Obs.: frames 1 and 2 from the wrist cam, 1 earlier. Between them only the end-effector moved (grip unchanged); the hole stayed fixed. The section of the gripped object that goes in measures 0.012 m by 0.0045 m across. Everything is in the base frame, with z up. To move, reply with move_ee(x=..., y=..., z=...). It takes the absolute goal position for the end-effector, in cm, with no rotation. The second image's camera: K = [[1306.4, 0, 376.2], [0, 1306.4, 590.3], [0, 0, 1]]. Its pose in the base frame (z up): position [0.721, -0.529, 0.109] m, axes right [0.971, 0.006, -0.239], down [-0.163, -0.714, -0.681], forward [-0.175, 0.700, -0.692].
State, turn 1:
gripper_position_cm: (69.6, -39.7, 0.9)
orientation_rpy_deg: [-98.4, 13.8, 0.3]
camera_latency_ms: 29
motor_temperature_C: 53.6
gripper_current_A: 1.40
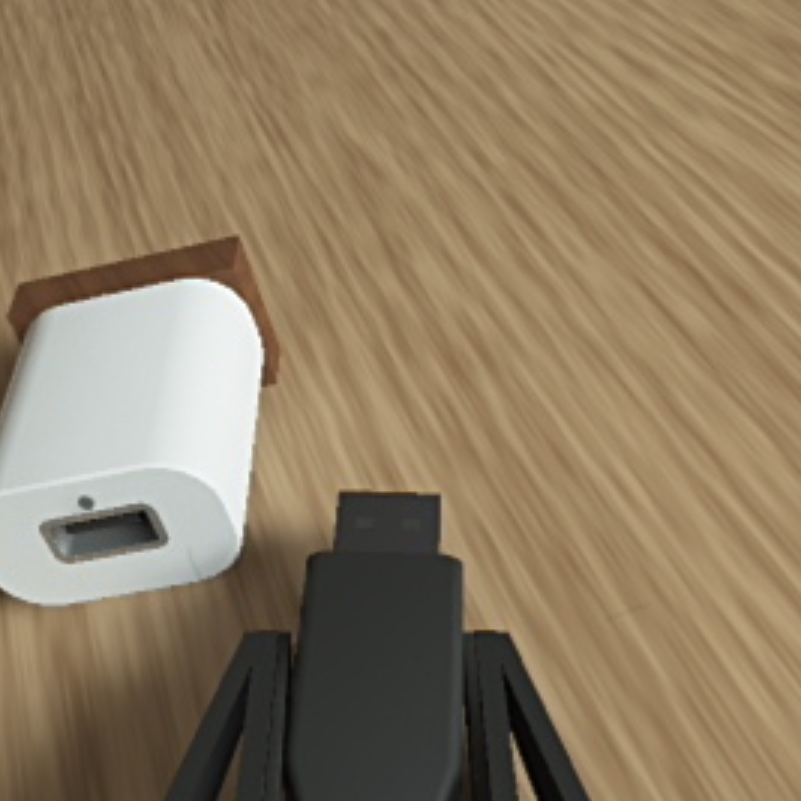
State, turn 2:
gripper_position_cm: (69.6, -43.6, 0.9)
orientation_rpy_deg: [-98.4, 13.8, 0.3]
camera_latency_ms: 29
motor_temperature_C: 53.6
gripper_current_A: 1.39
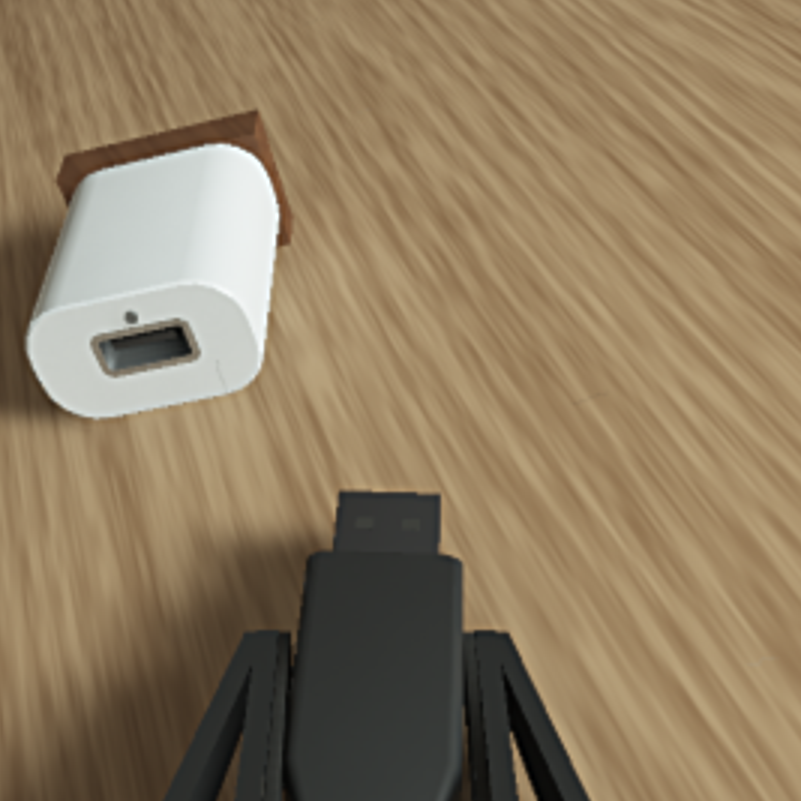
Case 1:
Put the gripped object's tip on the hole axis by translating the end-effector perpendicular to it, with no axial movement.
move_ee(x=66.0, y=-43.6, z=1.1)
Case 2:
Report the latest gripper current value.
1.39 A
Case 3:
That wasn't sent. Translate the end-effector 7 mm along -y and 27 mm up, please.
move_ee(x=69.6, y=-44.3, z=3.6)
